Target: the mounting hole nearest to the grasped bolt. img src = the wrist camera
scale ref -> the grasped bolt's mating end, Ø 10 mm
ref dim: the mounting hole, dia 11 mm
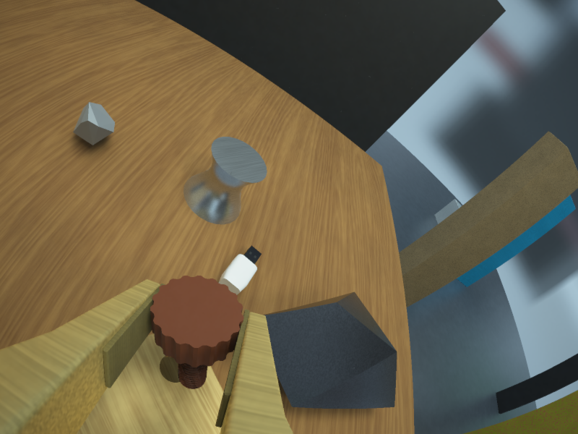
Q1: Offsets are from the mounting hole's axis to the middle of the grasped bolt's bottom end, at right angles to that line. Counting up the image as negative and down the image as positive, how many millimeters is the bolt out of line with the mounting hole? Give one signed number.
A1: +3.0 mm

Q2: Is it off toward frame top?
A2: No

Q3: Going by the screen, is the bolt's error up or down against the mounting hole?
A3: The error is down on the screen.

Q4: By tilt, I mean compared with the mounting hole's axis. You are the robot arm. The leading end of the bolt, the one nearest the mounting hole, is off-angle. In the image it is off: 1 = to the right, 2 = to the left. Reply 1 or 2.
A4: 1

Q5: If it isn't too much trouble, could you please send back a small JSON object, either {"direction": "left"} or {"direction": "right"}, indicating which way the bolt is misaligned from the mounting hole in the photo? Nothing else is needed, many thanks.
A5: {"direction": "right"}

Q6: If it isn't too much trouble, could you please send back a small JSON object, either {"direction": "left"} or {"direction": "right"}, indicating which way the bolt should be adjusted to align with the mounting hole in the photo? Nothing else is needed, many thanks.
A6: {"direction": "left"}

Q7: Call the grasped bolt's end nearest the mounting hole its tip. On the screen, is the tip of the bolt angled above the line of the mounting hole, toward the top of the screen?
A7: No

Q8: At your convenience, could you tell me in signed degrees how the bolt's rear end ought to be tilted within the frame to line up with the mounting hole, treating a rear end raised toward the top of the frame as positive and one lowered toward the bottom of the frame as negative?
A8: -15°

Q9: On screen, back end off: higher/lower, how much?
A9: Higher, 15°
